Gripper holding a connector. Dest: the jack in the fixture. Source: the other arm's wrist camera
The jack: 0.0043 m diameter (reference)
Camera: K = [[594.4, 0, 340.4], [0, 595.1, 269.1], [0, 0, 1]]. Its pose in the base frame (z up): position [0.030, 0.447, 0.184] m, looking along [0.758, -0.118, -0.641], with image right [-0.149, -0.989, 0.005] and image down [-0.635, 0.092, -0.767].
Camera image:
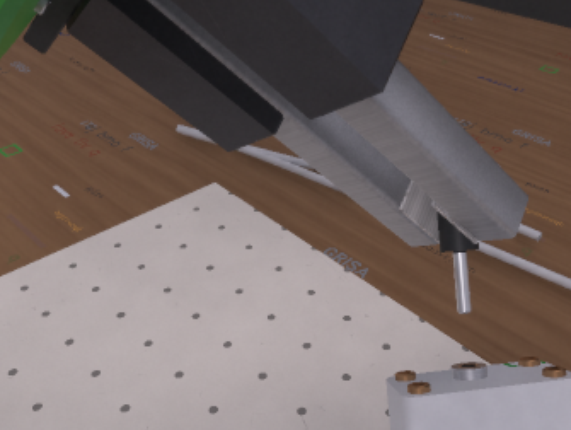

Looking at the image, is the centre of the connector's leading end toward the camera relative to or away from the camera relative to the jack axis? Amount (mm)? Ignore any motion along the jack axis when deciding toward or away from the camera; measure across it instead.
Hard to tell from this view: probably between 5.0 mm toward and 6.0 mm away. A closer look or another angle would help.

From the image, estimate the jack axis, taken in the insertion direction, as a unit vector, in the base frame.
[-0.62, 0.00, -0.79]

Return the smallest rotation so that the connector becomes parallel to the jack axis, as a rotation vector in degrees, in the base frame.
[0, 0, 0]

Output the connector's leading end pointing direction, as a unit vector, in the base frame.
[-0.61, 0.00, -0.79]

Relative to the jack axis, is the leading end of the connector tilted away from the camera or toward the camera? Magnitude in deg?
0°
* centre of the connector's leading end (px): (464,313)
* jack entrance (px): (468,365)
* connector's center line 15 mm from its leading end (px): (460,260)
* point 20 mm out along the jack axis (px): (463,296)
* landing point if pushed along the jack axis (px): (468,365)
